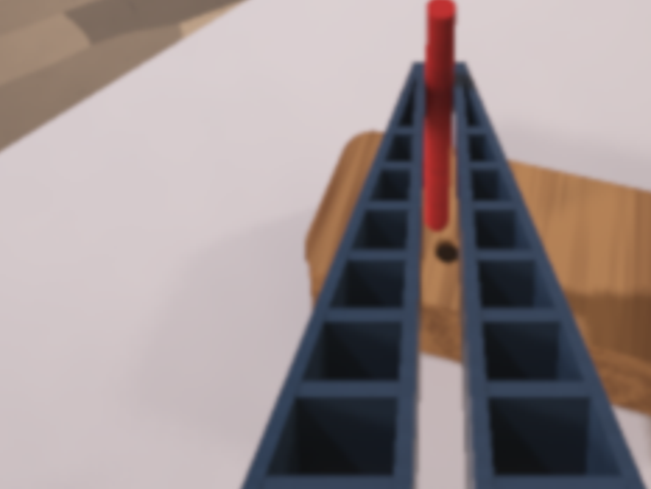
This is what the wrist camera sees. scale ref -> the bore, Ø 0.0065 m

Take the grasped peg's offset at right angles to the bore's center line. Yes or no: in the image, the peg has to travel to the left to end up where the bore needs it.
No
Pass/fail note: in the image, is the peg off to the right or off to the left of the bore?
Off to the left
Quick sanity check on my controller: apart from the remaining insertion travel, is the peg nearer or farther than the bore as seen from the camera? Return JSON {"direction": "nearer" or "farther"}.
{"direction": "nearer"}
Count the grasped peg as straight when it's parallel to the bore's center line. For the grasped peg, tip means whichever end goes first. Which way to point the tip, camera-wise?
Toward the camera.
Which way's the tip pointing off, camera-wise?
Away from the camera.
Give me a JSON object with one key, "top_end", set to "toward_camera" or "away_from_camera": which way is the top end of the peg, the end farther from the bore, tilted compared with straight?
{"top_end": "toward_camera"}
